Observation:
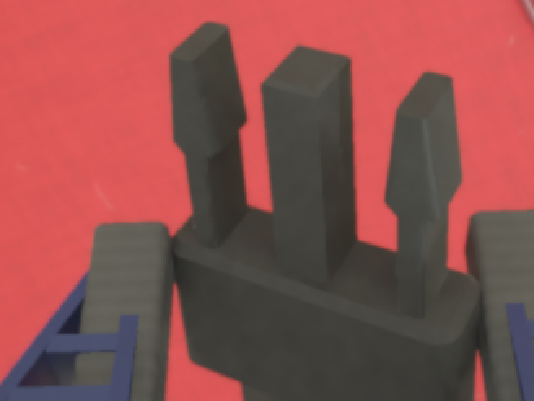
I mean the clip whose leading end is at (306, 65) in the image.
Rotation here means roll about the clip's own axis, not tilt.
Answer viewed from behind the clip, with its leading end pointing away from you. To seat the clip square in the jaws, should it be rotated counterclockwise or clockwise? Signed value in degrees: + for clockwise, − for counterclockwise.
+28

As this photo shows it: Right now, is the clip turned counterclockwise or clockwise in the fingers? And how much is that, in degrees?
clockwise, 28°

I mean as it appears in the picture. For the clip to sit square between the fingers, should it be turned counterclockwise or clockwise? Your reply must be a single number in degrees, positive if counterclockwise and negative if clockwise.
+28

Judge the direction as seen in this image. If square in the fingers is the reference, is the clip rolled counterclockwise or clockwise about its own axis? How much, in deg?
clockwise, 28°
